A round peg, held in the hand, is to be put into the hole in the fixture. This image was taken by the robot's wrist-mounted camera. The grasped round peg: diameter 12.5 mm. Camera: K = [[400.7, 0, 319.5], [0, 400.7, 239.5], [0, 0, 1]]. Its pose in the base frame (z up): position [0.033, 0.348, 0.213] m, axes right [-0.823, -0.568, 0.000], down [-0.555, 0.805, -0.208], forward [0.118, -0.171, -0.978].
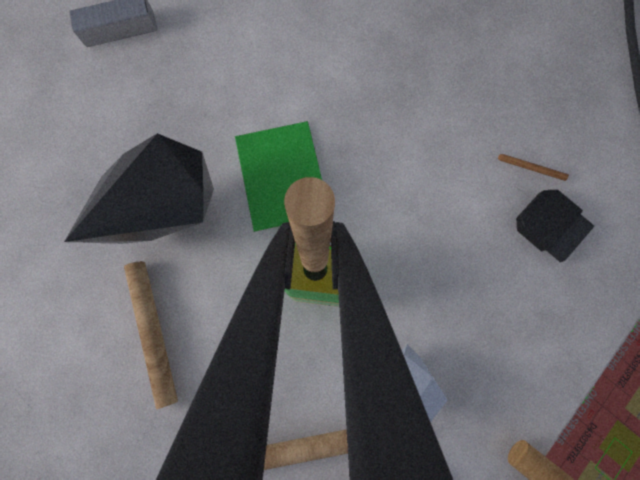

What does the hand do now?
It's lined up and straight, so guide it straight in.
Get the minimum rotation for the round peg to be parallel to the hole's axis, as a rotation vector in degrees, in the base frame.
[0, 0, 0]
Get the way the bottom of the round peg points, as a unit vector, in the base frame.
[0.00, 0.00, -1.00]
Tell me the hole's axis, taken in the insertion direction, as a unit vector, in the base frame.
[0.00, 0.00, -1.00]
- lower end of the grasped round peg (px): x=314, y=258
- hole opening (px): x=315, y=268
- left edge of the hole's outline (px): x=303, y=268
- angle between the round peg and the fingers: 43°
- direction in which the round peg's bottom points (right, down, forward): [0.00, 0.20, 0.98]
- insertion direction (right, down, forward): [0.00, 0.21, 0.98]
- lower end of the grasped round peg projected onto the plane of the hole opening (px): x=315, y=267
